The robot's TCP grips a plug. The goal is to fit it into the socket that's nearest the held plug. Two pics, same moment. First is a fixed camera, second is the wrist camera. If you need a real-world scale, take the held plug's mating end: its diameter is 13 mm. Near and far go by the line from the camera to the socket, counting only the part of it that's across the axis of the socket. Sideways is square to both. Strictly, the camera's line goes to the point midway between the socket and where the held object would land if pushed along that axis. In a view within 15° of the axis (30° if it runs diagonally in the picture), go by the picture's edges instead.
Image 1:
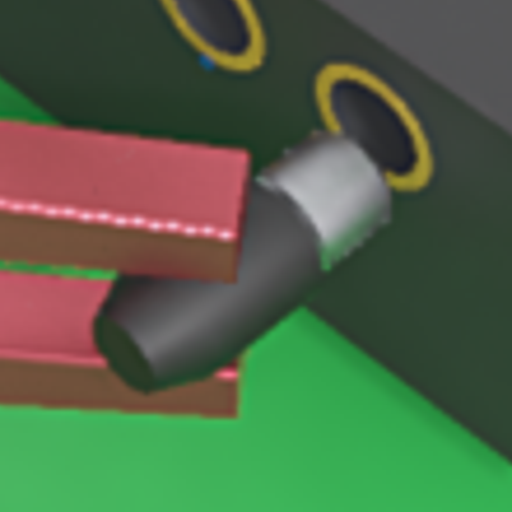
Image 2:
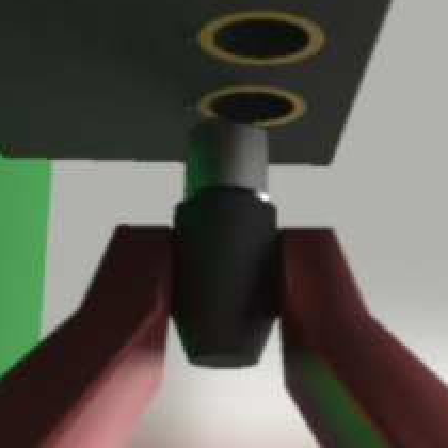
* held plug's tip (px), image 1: (361, 168)
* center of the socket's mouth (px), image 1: (373, 126)
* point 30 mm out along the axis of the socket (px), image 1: (191, 281)
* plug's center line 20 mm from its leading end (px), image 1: (235, 266)
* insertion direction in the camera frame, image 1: [0.71, -0.52, 0.48]
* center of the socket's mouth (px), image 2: (251, 107)
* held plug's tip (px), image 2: (226, 126)
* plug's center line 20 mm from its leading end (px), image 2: (225, 248)
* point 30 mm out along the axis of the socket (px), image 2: (250, 293)
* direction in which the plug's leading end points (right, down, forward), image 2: [0.01, -0.94, 0.35]
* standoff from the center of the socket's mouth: 3.0 mm
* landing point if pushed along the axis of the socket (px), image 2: (227, 108)
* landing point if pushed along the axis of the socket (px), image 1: (379, 153)
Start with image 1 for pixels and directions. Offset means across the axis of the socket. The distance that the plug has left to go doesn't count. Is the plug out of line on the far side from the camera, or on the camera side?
On the far side from the camera, 3.0 mm.
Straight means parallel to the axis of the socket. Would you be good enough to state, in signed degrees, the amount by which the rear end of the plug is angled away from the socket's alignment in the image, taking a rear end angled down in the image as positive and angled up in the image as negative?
-2°
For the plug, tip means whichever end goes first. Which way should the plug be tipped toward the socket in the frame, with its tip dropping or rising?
rising
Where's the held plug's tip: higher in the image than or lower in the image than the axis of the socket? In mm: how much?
2.6 mm lower
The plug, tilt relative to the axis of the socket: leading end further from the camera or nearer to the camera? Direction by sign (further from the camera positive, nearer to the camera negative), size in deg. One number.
-1
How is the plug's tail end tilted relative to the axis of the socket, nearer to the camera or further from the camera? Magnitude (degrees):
1° further
